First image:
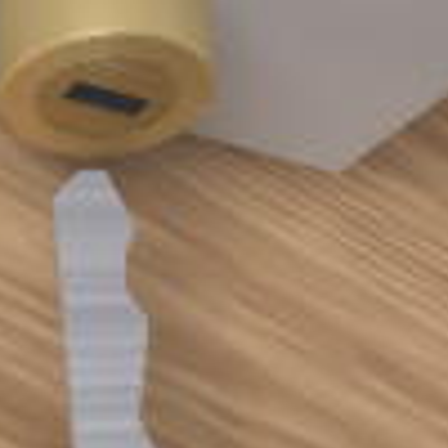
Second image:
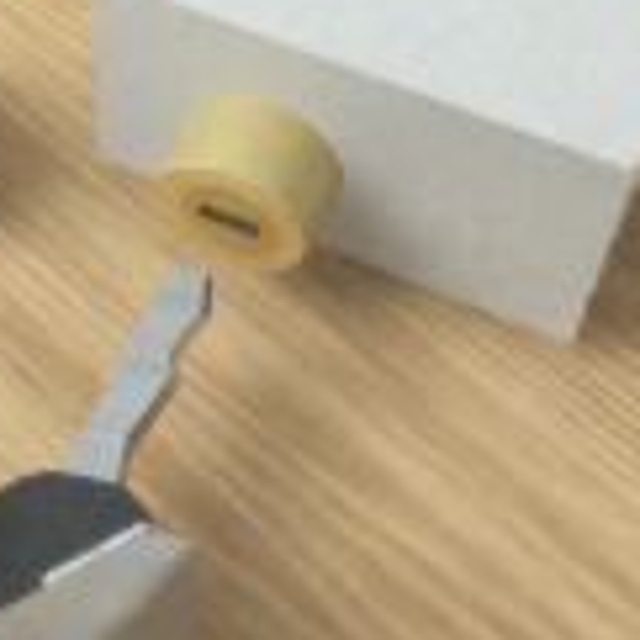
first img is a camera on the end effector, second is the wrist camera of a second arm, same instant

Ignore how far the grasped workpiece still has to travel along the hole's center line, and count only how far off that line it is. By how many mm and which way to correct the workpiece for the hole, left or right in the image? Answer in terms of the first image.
2.1 mm right
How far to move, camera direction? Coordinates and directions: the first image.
2.3 mm toward the camera.
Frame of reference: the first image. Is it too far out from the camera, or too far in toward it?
Too far out from the camera, 2.3 mm.
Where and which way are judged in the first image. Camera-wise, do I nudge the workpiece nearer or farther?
nearer
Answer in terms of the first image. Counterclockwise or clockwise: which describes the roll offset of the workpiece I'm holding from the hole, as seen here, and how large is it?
Counterclockwise, 24°.
